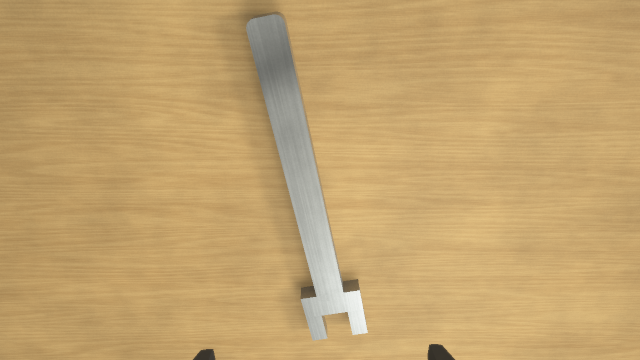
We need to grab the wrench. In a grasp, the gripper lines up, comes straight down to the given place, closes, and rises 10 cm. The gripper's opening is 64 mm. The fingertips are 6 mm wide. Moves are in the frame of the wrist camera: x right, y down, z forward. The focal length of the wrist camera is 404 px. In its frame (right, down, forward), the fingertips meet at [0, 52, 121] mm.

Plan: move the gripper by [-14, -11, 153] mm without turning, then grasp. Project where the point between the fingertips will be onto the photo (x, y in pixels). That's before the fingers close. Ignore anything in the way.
[300, 240]

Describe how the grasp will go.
It's held firmly, and lifts cleanly.

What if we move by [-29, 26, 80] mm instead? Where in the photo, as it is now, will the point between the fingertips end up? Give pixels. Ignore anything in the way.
[261, 335]

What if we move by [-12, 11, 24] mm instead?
[289, 353]
